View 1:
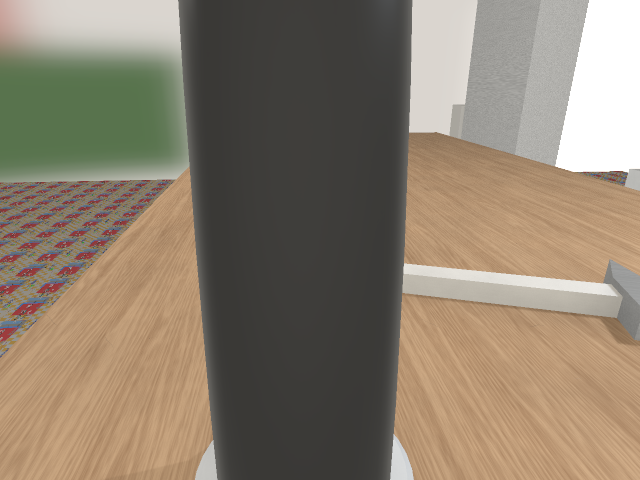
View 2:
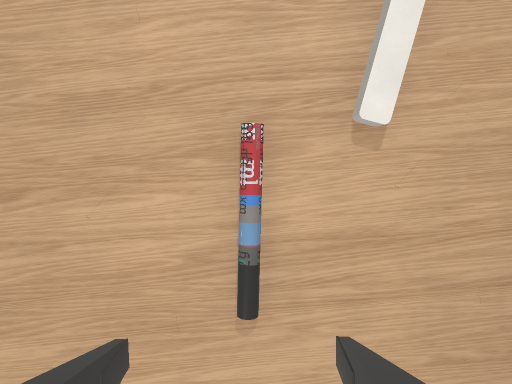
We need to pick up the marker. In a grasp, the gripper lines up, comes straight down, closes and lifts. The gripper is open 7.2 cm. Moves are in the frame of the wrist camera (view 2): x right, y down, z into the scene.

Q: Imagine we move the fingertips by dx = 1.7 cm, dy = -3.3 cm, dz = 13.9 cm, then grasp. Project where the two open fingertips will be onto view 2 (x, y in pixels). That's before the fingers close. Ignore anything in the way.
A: (218, 222) and (316, 221)

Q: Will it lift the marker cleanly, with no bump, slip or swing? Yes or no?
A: Yes
